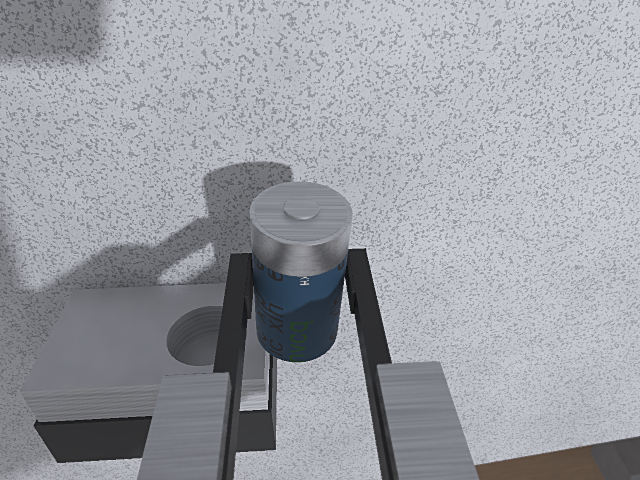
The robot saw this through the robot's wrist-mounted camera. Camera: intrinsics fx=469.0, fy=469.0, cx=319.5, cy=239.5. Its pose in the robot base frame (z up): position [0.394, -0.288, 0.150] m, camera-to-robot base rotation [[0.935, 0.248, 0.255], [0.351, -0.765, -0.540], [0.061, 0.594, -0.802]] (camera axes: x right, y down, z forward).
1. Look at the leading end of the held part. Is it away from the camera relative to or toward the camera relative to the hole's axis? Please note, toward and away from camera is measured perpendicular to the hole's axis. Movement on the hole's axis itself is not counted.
Toward
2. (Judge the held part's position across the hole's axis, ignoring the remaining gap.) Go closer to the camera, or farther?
Farther.
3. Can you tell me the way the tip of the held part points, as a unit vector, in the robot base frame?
[0.30, -0.95, -0.09]
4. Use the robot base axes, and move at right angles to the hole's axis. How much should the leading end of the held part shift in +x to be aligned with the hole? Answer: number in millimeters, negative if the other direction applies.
-37
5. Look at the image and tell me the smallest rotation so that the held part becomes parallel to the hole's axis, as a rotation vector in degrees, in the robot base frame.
[-5, -2, 3]
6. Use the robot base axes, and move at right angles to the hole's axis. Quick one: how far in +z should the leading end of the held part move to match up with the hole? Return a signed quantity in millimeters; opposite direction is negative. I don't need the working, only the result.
-10
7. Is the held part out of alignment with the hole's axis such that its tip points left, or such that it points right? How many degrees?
Left, 2 deg
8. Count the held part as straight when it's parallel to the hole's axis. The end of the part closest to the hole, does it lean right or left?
It leans left.
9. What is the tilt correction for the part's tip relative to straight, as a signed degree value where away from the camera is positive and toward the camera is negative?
-6°
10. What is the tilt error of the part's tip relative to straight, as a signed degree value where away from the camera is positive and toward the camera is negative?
+6°
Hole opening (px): (207, 333)
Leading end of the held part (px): (297, 328)
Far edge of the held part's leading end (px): (290, 297)
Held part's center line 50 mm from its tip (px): (300, 235)
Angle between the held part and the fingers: 85 deg
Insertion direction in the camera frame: [0.00, 0.80, 0.60]
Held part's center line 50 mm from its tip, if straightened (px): (292, 227)
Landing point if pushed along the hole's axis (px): (298, 347)
